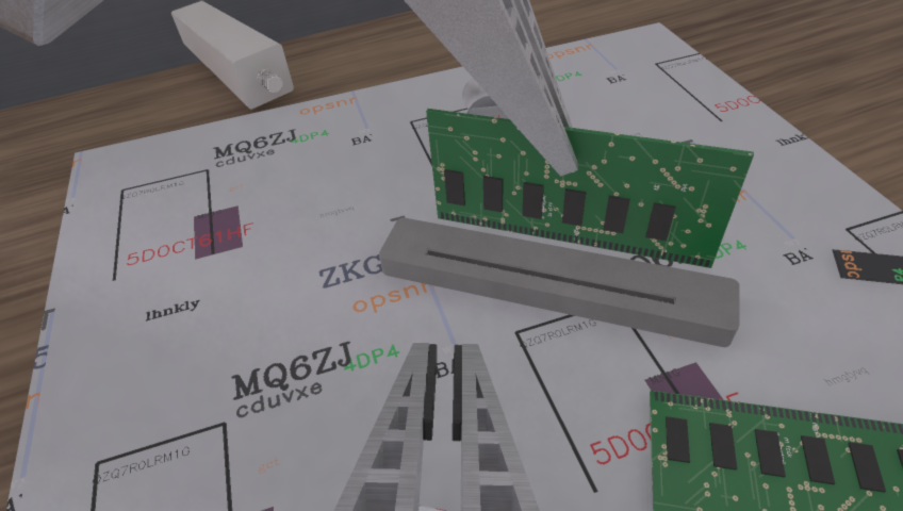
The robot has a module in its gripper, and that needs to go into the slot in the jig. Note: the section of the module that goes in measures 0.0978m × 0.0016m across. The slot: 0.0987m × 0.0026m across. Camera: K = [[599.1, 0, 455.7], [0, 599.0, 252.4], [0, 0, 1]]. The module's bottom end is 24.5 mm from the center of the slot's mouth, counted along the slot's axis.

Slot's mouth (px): [544, 274]
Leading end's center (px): [567, 240]
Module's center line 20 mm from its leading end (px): [571, 198]
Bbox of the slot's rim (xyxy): [429, 250, 670, 302]
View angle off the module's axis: 45 degrees
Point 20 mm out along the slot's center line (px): [546, 239]
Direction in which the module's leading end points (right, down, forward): [0.06, 0.69, 0.72]
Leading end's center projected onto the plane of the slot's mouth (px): [562, 285]

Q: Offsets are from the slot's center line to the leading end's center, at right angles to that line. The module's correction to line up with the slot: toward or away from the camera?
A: Away

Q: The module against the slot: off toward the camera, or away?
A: toward the camera

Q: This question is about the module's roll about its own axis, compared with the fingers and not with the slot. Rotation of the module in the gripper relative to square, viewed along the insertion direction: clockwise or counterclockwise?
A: Clockwise

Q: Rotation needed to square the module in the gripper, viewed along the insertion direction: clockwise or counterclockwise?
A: Counterclockwise

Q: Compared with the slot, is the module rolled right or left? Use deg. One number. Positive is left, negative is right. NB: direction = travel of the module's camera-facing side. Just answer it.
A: 0

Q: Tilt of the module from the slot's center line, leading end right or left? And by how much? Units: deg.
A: 0 degrees

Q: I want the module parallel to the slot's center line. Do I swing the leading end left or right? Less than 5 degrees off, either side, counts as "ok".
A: ok

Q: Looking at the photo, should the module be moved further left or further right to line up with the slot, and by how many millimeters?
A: Further left, 7.3 mm

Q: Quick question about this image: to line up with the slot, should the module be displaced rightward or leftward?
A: It should be displaced leftward.
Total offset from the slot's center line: 8.6 mm
